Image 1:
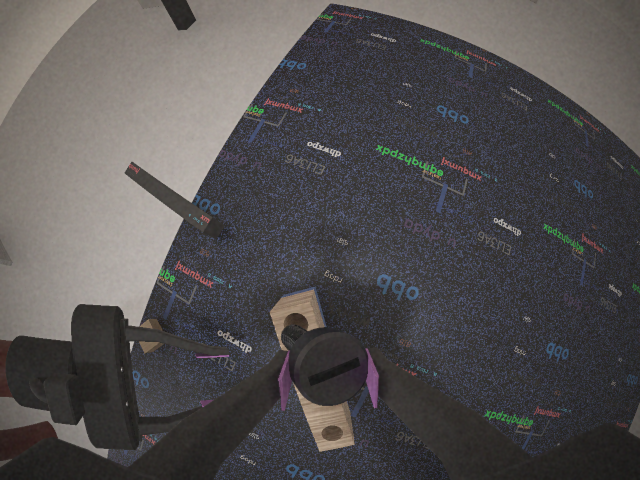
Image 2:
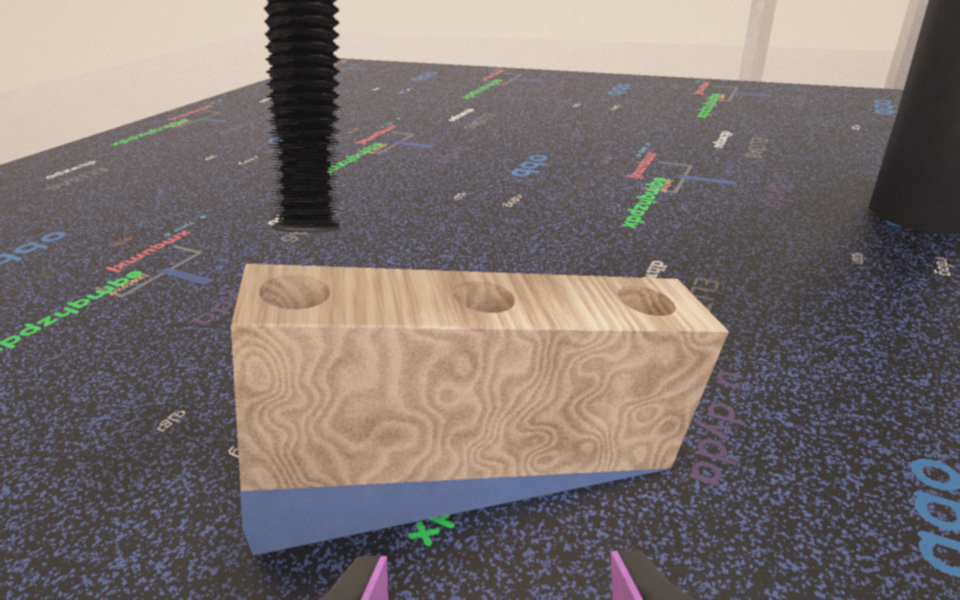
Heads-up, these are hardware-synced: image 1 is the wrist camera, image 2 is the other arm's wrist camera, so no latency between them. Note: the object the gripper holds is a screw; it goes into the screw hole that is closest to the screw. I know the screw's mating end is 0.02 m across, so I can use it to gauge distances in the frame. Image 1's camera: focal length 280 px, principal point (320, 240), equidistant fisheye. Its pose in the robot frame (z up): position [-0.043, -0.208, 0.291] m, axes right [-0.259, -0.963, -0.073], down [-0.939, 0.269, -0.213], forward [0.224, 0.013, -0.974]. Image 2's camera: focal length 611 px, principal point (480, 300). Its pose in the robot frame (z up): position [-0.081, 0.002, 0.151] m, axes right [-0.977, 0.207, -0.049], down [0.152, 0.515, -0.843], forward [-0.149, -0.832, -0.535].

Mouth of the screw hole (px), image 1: (295, 324)
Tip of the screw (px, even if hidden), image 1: (292, 336)
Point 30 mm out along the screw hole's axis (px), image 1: (291, 335)
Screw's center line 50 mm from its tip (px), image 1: (310, 351)
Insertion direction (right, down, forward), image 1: [0.02, 0.02, 1.00]
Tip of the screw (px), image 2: (306, 229)
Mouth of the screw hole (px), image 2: (295, 291)
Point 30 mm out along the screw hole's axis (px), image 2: (295, 199)
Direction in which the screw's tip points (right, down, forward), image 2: [-0.03, 0.98, 0.19]
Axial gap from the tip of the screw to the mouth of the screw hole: 21 mm
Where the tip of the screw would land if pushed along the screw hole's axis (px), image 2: (305, 293)
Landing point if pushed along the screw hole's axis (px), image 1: (295, 328)
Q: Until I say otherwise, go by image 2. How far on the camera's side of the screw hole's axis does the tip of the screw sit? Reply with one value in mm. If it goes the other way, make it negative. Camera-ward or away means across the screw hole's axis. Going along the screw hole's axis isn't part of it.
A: +1
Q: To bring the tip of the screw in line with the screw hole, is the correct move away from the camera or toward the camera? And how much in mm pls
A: Away, 1 mm
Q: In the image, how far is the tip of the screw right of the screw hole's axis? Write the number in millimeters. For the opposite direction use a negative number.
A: +3
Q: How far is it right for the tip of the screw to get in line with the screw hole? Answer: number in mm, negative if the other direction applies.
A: -3
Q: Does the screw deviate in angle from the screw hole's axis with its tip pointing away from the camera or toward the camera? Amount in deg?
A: Toward, 20°
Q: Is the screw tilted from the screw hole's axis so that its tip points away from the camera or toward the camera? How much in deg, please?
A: Toward, 20°
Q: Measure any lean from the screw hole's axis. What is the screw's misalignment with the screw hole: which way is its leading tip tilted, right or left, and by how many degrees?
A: Right, 2 degrees
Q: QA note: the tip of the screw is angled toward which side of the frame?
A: Right
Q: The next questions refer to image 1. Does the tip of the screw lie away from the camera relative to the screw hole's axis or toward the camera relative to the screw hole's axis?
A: Away
